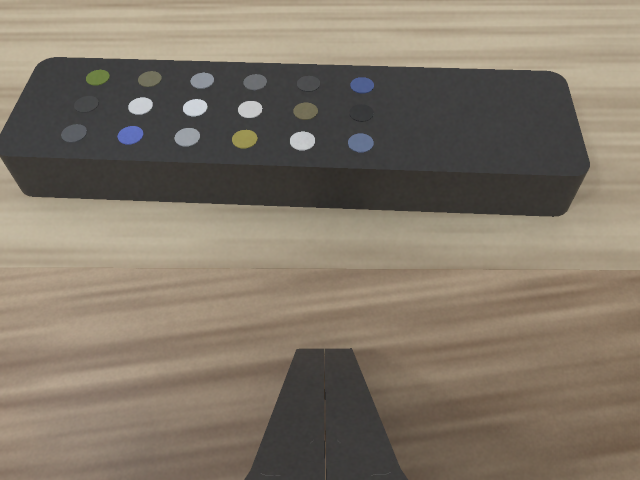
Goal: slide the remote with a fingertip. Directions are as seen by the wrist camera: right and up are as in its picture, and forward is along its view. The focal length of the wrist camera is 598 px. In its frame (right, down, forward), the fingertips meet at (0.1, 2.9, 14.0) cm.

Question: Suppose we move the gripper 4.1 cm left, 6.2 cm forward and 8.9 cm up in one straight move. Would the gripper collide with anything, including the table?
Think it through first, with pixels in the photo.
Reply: Path of the gripper's tip: (324, 362) to (200, 61)
Height above the table: 0.4 cm to 0.7 cm
After 5.2 cm, a finger hits the remote at (275, 187).
Answer: Yes.
